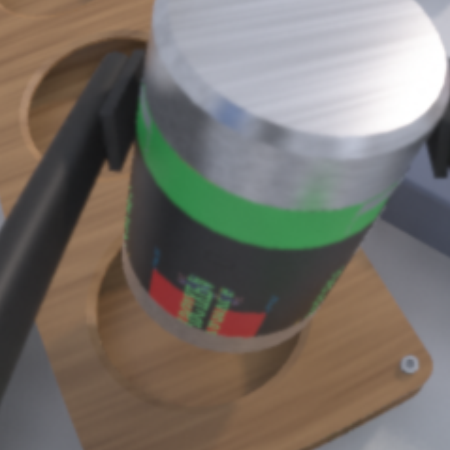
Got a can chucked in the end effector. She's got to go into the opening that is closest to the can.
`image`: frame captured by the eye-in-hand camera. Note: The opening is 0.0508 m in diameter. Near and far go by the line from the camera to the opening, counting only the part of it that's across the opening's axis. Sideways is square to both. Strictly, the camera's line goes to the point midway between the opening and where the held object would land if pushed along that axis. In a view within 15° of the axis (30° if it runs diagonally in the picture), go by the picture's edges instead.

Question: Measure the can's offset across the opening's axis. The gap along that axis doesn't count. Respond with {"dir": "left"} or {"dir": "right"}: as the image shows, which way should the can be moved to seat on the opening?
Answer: {"dir": "left"}

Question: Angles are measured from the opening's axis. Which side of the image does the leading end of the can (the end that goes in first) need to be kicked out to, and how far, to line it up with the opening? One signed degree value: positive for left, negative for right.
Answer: -16.3°

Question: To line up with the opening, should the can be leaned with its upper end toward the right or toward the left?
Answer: Its upper end should be leaned toward the left.

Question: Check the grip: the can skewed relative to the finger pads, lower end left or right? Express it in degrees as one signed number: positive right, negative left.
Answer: -14.8

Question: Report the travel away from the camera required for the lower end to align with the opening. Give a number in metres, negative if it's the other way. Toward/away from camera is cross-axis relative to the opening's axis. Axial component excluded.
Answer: -0.0005
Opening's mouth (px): [197, 302]
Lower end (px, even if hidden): [225, 260]
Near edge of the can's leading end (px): [255, 344]
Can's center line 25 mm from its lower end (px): [248, 197]
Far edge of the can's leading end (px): [199, 184]
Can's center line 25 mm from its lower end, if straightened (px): [212, 207]
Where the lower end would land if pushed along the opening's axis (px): [232, 289]
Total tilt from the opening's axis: 16.3°
